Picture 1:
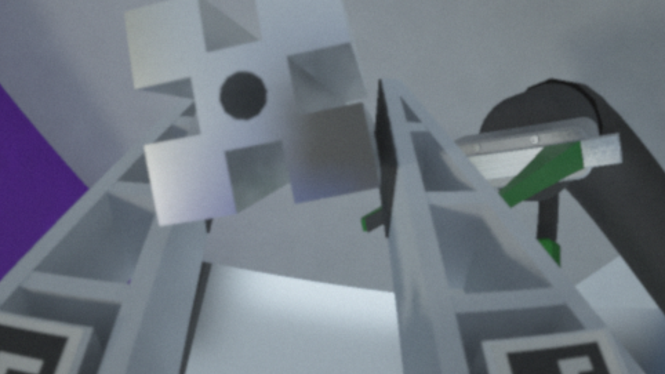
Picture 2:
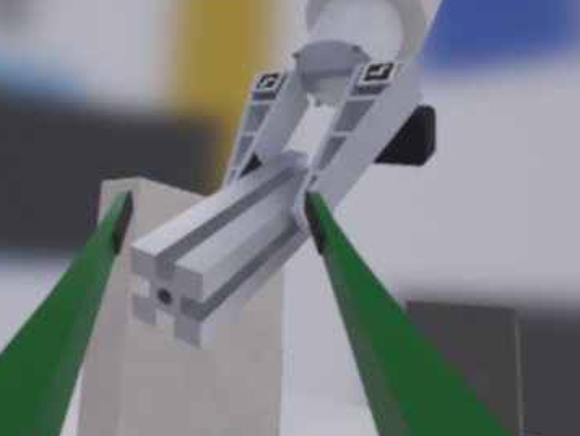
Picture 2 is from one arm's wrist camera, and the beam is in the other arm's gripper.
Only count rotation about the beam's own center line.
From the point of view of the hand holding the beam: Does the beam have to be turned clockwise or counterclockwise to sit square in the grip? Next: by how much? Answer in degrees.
Clockwise, 13°
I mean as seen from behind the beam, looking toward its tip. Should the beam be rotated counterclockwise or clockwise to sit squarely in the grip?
Clockwise
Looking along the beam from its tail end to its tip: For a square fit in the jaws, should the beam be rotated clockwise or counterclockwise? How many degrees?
Clockwise, 13°
